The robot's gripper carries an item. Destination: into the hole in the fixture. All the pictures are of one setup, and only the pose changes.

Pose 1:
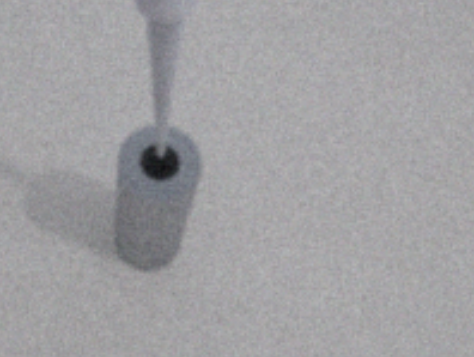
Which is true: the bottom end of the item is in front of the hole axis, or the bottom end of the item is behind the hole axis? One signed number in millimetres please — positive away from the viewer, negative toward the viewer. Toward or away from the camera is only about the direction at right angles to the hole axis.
0.6
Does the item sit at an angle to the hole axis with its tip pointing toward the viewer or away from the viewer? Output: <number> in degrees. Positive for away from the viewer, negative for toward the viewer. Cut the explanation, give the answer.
-4
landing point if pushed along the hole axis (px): (159, 159)

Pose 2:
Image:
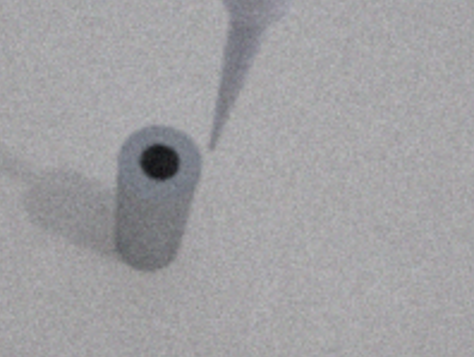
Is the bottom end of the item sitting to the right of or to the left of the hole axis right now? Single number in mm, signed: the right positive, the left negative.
11.1
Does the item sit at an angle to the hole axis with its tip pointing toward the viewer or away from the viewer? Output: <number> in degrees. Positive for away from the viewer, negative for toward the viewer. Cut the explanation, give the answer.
0
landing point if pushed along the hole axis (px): (205, 169)

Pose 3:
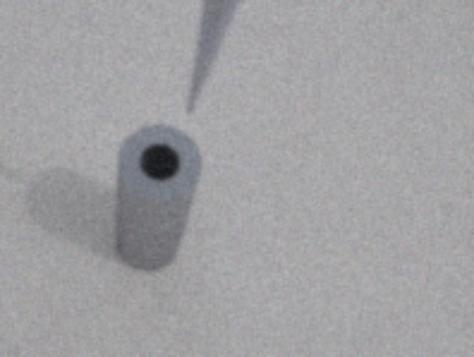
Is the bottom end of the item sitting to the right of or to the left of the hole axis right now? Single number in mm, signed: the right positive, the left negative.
4.4
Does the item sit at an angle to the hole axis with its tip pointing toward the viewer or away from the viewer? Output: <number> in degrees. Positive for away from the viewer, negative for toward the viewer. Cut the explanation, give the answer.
2
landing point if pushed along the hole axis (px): (178, 163)

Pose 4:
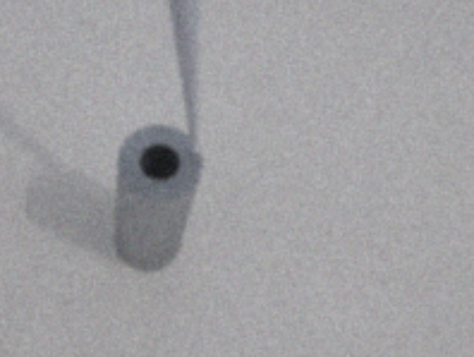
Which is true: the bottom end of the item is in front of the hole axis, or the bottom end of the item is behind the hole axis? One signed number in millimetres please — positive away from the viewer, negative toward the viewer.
3.7
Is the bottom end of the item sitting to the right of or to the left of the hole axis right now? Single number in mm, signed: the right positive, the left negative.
7.8
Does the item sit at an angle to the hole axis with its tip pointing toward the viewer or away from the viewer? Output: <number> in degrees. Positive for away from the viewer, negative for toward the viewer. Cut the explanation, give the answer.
-17
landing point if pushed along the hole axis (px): (194, 155)
